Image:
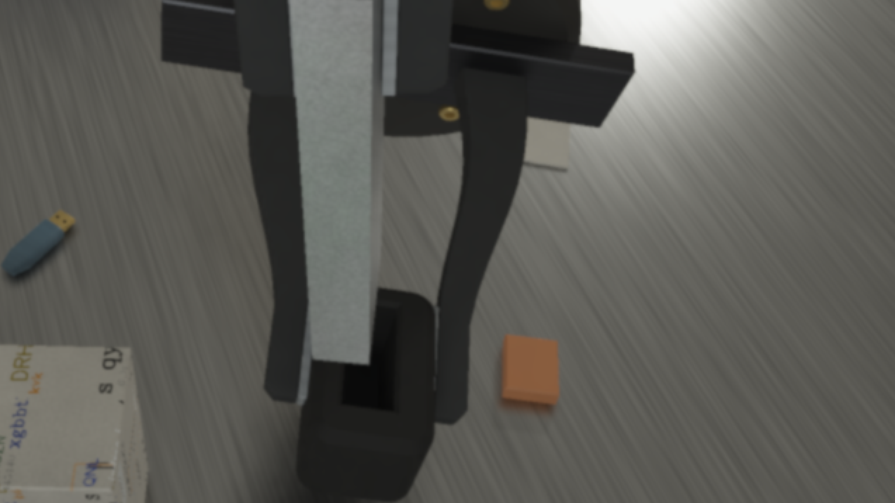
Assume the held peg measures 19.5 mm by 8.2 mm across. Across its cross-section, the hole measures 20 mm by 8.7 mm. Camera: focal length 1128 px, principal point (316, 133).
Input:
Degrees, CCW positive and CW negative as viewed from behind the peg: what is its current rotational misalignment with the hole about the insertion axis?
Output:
-3°

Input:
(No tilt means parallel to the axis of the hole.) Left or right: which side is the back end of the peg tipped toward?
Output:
Left

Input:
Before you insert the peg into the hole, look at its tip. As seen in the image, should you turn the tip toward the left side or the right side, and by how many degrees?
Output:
The left side, 9 degrees

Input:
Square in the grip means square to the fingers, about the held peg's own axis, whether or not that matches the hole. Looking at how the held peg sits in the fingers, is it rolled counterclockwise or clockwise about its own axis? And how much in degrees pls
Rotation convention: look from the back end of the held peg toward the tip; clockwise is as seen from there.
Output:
7° clockwise

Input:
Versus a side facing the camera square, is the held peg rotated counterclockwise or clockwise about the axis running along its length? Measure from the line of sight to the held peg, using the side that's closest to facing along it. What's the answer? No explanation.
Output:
Clockwise

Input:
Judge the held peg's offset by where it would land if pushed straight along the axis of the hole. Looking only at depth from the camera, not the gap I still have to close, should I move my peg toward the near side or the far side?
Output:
Toward the far side.

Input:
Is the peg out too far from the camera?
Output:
No

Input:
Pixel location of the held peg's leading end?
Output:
(347, 304)

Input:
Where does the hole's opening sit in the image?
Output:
(371, 352)

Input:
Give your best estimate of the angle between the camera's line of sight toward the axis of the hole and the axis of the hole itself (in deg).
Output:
32

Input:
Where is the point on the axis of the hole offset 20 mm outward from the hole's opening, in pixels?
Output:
(393, 287)

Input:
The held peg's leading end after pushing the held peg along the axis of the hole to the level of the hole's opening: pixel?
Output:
(325, 381)
